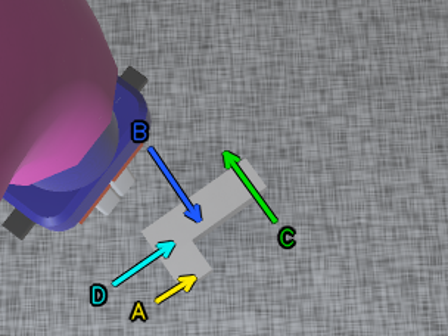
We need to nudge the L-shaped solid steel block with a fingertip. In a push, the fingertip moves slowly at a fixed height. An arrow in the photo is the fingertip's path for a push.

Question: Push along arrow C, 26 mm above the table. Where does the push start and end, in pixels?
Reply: From (274, 220) to (225, 153)

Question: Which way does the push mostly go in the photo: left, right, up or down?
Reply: up

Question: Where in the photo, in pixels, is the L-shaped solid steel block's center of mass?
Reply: (201, 223)

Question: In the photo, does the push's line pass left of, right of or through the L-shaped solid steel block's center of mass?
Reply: Right of it

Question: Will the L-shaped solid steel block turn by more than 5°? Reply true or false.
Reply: true
